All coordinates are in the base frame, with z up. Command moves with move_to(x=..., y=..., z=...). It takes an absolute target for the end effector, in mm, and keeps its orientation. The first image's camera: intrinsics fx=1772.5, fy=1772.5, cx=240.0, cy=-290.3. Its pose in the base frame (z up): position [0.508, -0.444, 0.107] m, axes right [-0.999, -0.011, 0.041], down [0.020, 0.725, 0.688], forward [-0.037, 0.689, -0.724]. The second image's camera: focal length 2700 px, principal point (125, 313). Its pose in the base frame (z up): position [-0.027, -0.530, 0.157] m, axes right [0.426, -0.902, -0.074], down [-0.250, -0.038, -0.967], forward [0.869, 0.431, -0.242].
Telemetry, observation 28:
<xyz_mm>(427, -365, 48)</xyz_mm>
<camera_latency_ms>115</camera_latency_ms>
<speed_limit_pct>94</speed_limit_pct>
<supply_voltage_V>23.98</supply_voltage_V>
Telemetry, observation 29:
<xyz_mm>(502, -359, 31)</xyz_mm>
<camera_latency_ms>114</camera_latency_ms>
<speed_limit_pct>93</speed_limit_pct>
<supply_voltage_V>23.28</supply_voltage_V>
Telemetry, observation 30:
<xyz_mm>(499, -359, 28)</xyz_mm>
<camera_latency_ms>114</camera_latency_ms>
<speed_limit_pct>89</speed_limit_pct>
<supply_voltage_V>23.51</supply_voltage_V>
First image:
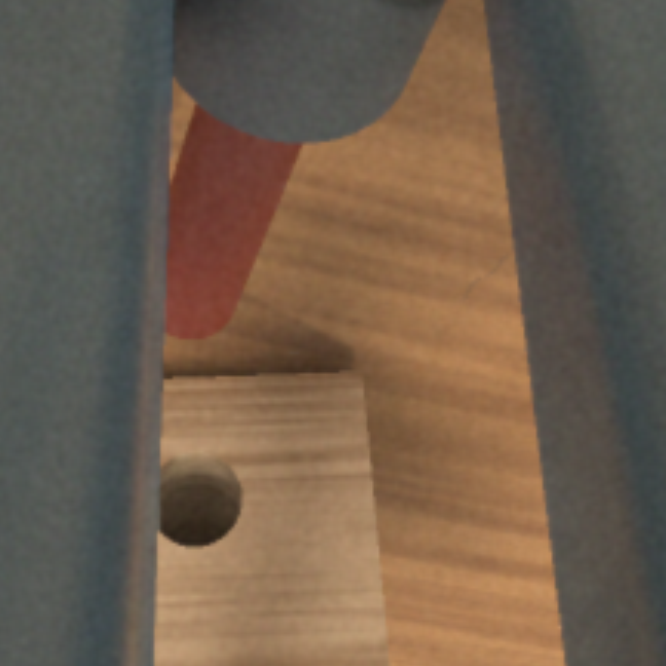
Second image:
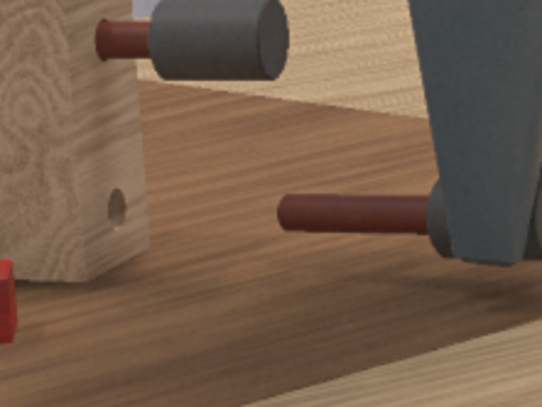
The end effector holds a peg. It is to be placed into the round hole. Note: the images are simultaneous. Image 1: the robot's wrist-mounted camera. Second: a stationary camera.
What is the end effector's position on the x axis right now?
499 mm
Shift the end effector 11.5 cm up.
move_to(x=499, y=-359, z=143)
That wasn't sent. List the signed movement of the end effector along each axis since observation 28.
(72, 6, -20)
